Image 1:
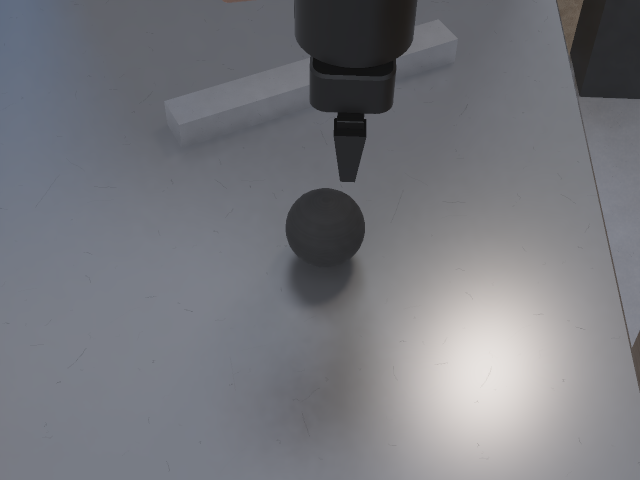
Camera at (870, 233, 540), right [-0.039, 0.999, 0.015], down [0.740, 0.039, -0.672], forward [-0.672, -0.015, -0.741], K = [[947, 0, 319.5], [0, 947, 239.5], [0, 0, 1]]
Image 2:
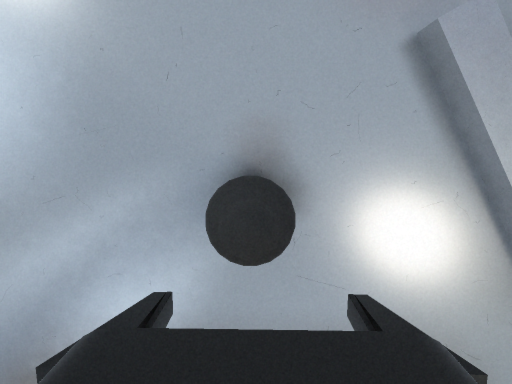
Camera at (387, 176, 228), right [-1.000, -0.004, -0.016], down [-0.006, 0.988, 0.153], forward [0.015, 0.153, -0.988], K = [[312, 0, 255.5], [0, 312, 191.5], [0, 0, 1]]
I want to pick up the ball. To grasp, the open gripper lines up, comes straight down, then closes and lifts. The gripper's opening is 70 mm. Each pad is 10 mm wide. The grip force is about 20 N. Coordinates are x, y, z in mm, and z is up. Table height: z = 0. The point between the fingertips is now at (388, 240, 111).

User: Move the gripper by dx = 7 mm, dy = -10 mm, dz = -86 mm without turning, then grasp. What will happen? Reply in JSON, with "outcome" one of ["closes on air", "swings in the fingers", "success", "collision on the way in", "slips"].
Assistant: {"outcome": "success"}

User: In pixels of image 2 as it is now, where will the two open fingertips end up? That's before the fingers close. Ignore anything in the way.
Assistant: (197, 223) and (302, 224)

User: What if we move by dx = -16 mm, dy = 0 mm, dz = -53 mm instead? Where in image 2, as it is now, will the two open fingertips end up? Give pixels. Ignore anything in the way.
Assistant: (226, 257) and (349, 258)
